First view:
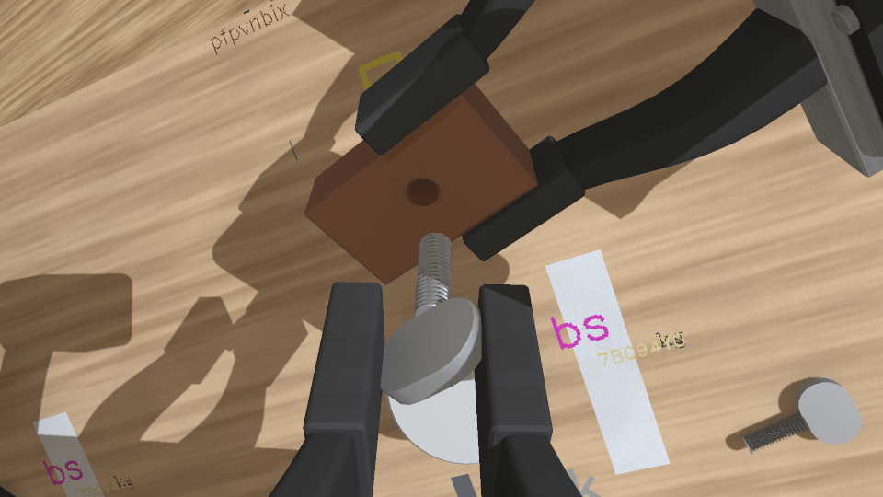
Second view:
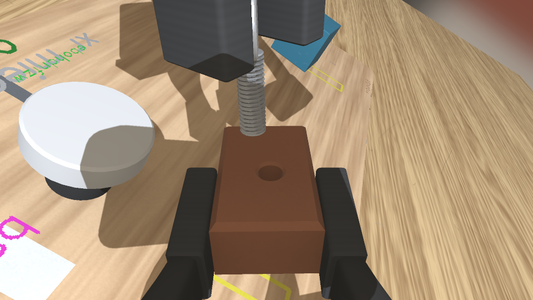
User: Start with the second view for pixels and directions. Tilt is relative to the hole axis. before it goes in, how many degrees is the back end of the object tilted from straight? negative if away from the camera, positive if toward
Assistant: -3°
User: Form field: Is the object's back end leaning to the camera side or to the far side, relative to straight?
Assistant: The back end leans 3° to the far side.
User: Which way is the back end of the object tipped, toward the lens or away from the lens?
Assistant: Away from the lens
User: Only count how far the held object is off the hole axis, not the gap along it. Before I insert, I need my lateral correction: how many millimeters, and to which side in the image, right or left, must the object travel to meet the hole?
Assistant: 4.0 mm, right
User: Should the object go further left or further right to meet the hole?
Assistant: right
